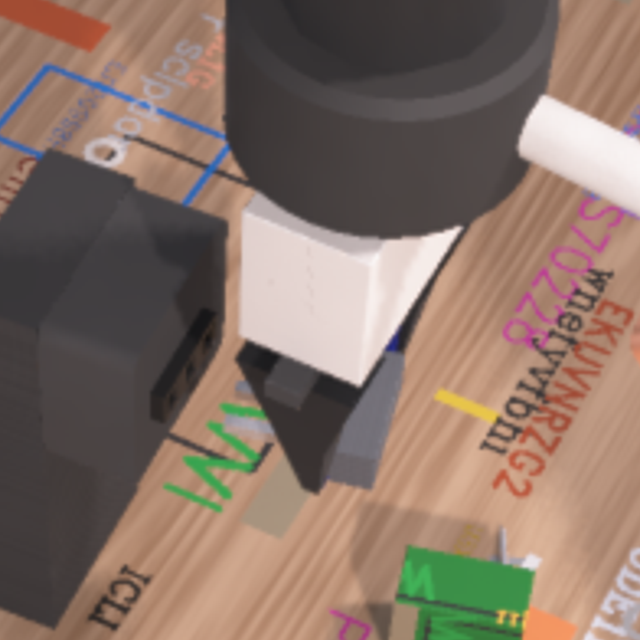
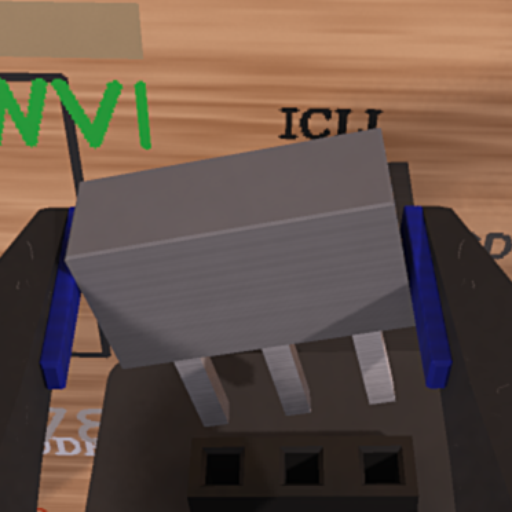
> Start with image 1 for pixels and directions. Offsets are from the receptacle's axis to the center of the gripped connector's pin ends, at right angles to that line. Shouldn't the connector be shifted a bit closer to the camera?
Yes

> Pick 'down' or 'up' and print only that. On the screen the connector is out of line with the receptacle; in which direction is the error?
down

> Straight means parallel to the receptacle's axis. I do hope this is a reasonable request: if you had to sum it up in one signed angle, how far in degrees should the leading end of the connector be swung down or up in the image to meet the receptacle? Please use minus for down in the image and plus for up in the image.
+7.5°

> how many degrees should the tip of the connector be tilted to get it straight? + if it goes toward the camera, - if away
-5.9°

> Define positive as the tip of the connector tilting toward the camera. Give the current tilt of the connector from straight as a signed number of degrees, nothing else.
5.9
